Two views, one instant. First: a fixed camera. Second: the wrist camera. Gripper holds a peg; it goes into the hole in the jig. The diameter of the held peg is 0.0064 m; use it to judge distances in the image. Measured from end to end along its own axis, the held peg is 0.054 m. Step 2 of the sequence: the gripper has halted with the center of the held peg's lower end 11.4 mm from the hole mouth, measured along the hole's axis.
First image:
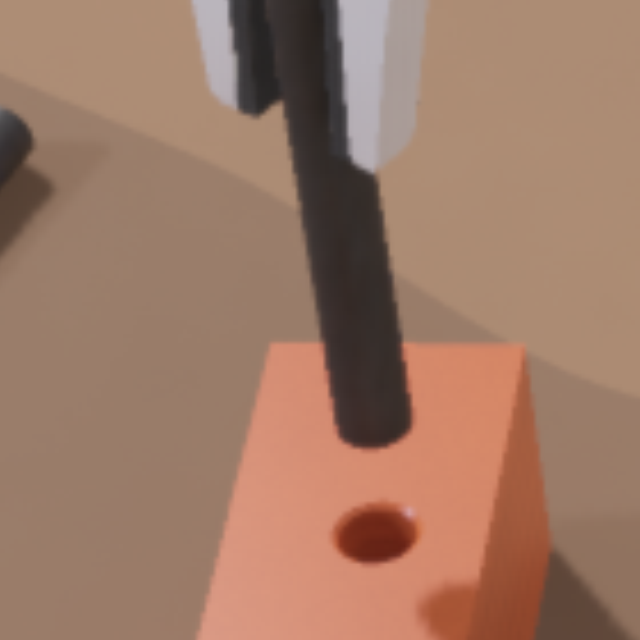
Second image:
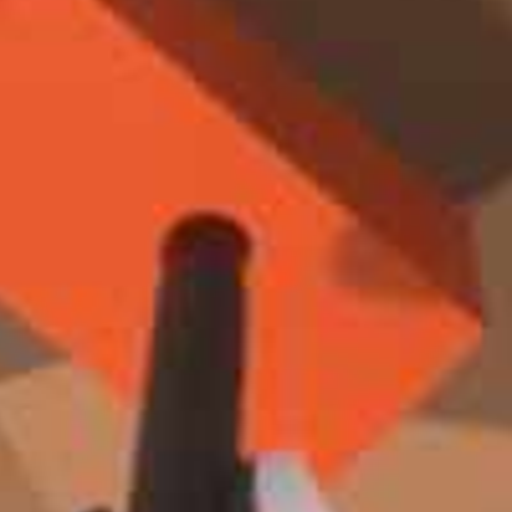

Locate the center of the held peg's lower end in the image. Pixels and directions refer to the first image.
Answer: (374, 423)

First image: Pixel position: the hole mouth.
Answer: (377, 532)

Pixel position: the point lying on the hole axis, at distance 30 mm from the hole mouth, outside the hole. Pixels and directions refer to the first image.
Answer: (333, 258)

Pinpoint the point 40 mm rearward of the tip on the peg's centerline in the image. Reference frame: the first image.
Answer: (314, 40)

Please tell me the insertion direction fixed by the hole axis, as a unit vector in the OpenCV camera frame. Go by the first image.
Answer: [0.01, 0.76, 0.65]

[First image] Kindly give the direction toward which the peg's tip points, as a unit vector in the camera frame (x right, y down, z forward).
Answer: [0.01, 0.76, 0.65]

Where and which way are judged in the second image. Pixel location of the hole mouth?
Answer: (209, 257)

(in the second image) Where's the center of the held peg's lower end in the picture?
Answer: (202, 297)

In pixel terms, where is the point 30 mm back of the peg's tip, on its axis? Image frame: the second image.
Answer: (184, 485)

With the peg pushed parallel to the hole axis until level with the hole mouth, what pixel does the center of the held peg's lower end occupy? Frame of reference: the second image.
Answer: (207, 239)

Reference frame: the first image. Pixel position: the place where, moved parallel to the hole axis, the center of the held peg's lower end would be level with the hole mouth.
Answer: (390, 524)

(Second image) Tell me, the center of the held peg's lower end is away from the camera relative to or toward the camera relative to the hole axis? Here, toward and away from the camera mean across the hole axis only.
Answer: Toward

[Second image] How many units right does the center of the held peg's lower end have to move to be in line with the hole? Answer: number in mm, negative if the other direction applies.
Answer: 0

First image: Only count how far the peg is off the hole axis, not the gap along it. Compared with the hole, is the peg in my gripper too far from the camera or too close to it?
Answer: It's too far from the camera.

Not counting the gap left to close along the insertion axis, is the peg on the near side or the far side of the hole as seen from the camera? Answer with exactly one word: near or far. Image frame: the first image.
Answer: far
